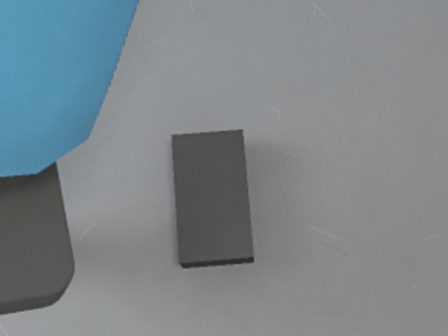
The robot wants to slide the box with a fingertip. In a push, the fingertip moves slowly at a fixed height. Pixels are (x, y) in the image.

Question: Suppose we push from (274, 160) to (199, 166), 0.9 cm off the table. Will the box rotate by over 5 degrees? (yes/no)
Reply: yes
